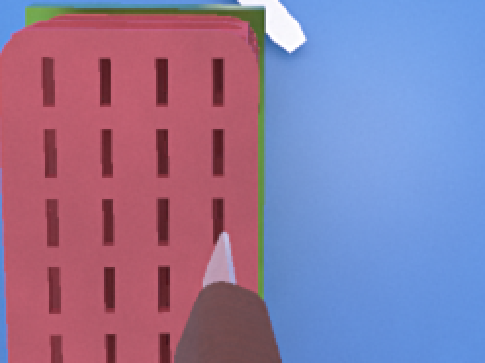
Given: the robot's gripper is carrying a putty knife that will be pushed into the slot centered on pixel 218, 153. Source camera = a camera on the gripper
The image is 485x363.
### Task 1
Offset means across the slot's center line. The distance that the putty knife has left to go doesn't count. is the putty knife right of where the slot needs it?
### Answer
yes
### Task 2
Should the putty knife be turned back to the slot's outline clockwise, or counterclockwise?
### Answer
counterclockwise
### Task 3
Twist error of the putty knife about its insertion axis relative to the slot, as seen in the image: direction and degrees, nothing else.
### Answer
clockwise 21.6°
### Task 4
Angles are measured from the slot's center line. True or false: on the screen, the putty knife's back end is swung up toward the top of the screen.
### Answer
True
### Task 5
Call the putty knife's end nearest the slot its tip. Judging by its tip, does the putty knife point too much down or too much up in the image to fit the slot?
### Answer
down
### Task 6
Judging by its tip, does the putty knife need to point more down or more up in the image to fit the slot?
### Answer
up
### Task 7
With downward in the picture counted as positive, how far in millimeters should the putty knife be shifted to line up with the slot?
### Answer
-9.5 mm
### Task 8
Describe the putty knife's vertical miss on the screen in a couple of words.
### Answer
Too far down
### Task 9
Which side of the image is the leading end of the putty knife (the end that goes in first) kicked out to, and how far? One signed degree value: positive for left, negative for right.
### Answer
3.5°
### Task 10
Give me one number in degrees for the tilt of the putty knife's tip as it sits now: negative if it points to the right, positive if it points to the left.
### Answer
+3.5°
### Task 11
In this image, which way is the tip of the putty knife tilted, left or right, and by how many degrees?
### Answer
Left, 3.5 degrees
